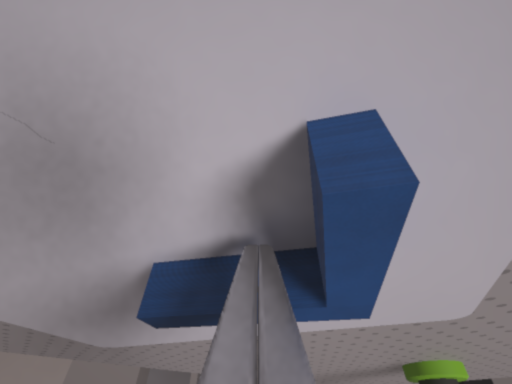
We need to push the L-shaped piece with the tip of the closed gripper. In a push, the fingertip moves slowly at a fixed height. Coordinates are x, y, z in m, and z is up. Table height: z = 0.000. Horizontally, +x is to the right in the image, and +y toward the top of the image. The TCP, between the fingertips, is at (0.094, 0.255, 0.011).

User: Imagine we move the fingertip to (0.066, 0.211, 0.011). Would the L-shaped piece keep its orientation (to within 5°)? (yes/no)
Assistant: no
